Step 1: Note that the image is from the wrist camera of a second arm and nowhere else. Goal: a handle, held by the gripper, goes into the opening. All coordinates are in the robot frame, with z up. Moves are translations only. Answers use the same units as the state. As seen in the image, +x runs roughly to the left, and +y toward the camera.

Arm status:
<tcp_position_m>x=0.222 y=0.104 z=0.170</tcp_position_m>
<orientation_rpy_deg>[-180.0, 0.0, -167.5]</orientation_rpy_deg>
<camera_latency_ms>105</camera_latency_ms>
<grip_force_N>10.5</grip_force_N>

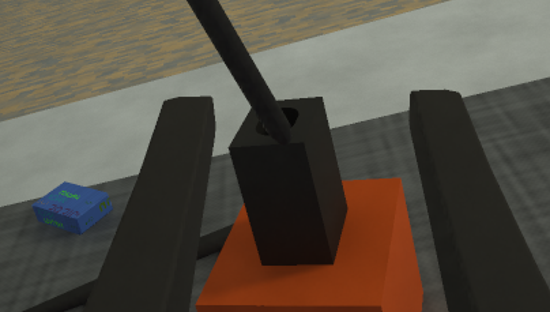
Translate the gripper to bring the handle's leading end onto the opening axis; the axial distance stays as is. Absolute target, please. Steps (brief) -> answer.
Now at x=0.222 y=0.104 z=0.170
Move by x=0.001 y=-0.012 z=0.000
x: 0.222 + 0.001 = 0.223
y: 0.104 - 0.012 = 0.092
z: 0.170 + 0.000 = 0.170
So: x=0.223 y=0.092 z=0.170
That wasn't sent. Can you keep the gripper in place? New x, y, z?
x=0.222 y=0.104 z=0.170
